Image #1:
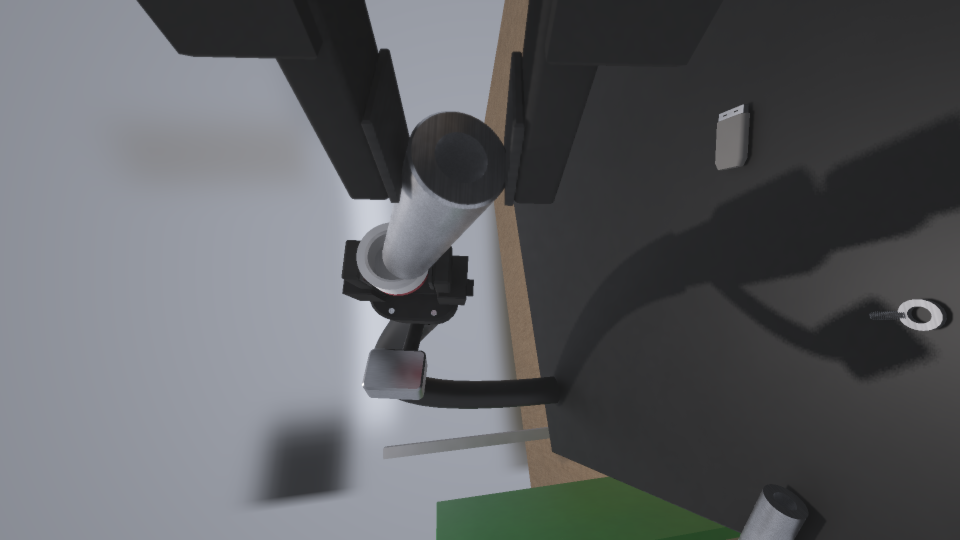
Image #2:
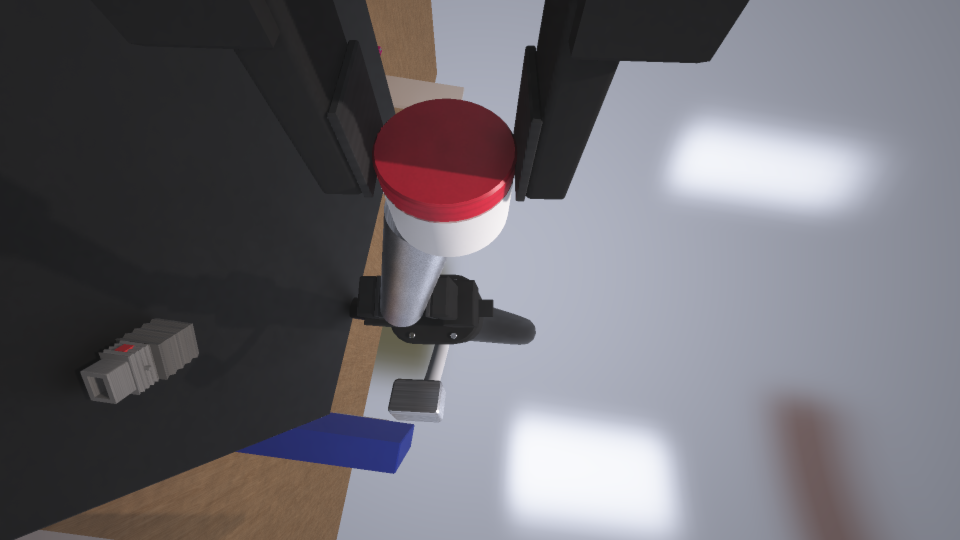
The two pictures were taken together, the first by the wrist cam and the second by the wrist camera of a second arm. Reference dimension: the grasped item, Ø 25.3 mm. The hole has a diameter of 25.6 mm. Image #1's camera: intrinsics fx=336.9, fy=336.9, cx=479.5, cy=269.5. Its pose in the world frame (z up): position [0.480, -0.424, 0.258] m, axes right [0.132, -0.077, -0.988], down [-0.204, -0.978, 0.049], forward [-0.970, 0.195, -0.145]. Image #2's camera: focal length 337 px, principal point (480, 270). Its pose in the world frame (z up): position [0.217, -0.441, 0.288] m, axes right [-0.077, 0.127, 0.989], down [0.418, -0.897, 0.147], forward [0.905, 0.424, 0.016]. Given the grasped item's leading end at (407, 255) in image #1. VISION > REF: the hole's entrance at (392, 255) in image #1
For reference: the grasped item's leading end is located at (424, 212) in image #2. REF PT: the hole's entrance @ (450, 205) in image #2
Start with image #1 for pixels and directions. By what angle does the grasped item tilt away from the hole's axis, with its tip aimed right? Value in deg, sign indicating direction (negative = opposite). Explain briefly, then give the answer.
Tip at (407, 255)
50 mm back along its center line: (424, 224)
If it were straight, that would be at (389, 221)
The difference has a component of 34.4 px right
At about 2.73 px/mm, that's 34.4 / 2.73 = 12.6 mm
Its tail end leans asin(12.6 / 50) = 15° that way, so its tip points left
=> -15
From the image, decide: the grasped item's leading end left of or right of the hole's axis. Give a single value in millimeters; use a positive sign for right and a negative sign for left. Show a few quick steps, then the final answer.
Tip at (407, 255), hole at (392, 255)
Gap along the axis ≈ 3.3 mm
Pushed straight in, it lands at (408, 256)
Its miss has a component of 16.6 px right
Scale that way ≈ 1.95 px/mm
Offset = 16.6 / 1.95 = 8.5 mm
=> 8.5
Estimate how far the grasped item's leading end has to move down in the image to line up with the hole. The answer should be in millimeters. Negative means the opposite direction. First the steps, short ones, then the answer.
Tip at (407, 255), hole at (392, 255)
Gap along the axis ≈ 3.3 mm
Pushed straight in, it lands at (408, 256)
Its miss has a component of 1.0 px down in the image
Scale that way ≈ 1.86 px/mm
Offset = 1.0 / 1.86 = 0.5 mm
=> -0.5
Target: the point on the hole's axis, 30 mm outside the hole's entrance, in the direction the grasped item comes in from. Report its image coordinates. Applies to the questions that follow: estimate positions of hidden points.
(379, 238)
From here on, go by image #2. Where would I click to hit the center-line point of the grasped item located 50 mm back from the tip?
(410, 272)
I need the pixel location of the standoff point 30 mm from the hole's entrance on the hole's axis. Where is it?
(454, 251)
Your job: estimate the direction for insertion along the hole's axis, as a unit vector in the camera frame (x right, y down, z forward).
[0.02, -0.43, -0.90]
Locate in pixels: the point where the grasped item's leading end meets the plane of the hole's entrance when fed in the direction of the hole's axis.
(423, 205)
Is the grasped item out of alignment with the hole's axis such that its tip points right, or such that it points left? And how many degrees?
Right, 14°
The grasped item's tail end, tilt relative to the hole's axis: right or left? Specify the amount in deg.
Left, 14°
